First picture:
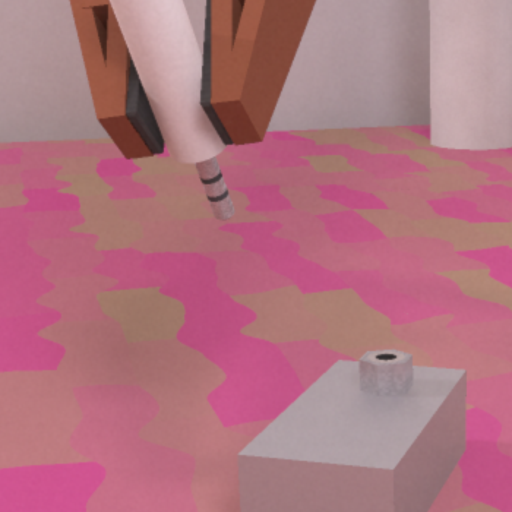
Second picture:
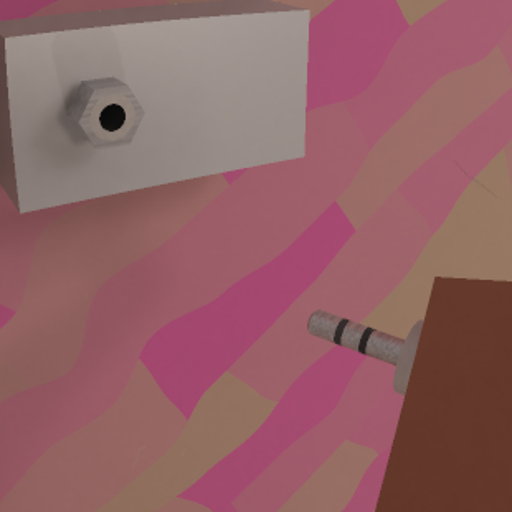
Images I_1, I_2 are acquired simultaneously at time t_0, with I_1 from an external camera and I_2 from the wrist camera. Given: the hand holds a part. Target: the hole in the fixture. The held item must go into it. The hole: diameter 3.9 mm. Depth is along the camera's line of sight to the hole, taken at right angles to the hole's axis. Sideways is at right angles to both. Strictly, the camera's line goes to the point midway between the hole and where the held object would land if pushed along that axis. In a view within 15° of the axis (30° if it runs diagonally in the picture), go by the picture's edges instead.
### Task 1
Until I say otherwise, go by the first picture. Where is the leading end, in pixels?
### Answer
[225, 215]

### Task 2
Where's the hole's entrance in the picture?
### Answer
[386, 357]

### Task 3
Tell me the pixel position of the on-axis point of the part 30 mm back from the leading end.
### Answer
[166, 55]

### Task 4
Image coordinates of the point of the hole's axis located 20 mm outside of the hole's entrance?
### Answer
[384, 248]

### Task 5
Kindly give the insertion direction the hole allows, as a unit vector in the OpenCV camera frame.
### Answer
[0.00, 0.95, 0.30]

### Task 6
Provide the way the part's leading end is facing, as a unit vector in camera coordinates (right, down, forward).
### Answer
[0.16, 0.72, 0.67]

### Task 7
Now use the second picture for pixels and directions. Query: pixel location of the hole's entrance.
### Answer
[112, 117]

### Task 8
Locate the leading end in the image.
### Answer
[311, 320]

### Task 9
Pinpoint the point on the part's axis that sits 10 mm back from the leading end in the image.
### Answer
[380, 345]

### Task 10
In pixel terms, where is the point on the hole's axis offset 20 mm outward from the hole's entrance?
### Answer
[170, 158]

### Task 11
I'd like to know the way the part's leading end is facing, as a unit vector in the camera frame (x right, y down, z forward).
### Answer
[-0.91, -0.27, 0.32]

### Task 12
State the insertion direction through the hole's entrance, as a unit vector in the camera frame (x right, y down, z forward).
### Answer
[-0.64, -0.33, 0.70]

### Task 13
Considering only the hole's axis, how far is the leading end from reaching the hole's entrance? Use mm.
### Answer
27.7 mm

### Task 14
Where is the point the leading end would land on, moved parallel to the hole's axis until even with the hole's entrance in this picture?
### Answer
[213, 243]

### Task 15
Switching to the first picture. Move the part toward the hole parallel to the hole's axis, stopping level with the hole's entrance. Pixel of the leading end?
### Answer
[234, 374]

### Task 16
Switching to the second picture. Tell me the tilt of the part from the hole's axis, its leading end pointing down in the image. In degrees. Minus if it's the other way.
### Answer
+15

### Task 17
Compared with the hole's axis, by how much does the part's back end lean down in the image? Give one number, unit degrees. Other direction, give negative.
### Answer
-15

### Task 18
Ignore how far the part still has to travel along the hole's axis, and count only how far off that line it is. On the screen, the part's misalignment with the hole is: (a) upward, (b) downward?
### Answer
(b) downward

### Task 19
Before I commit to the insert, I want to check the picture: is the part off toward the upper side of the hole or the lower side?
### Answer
It's off toward the lower side in the picture.

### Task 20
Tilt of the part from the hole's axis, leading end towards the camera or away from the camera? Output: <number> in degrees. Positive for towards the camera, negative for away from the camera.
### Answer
+22

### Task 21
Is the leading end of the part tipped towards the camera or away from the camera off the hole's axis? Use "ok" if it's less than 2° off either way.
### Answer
towards

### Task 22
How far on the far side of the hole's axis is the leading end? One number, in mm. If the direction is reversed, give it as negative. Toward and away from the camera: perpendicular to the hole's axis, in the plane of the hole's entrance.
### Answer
+26.9

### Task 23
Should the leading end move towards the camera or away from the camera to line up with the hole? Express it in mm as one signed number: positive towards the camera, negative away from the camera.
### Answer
+26.9

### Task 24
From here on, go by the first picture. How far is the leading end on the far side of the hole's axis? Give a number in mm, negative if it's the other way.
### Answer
-6.6
